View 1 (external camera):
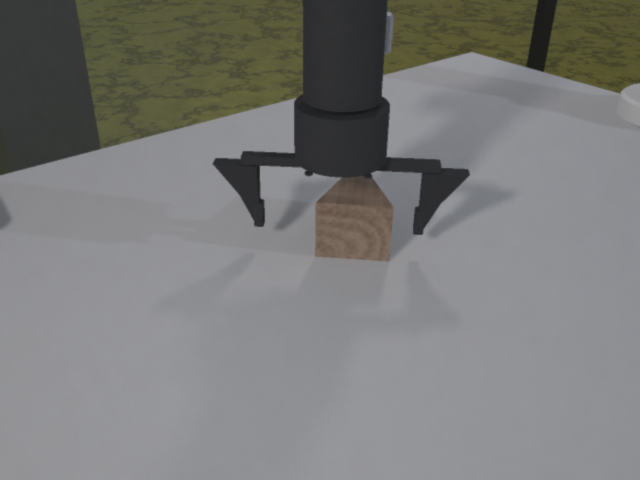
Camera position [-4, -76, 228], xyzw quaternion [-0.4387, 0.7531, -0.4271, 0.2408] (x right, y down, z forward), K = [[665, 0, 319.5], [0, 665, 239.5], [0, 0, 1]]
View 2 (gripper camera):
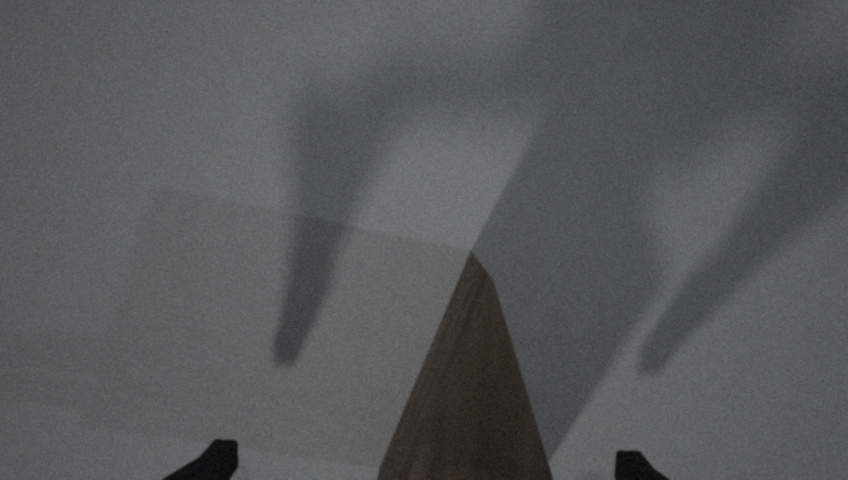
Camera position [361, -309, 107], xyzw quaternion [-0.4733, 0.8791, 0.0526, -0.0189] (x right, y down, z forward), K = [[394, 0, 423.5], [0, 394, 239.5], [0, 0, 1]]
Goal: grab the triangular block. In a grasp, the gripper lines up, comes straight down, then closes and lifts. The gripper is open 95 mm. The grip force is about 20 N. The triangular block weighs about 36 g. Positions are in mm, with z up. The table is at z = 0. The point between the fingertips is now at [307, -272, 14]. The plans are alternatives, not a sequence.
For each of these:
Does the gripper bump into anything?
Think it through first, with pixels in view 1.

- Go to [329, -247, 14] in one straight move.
Path of the gripper's tip: [338, 228] to [287, 222]
Height above the table: 14 mm to 14 mm
After 20 mm, a finger hits the triangular block at [383, 208].
Answer: Yes.

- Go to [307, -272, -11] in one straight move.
Path of the gripper's tip: [338, 228] to [337, 260]
Height above the table: 14 mm to -11 mm
After 15 mm, a finger hits the table at [420, 254].
Answer: Yes.
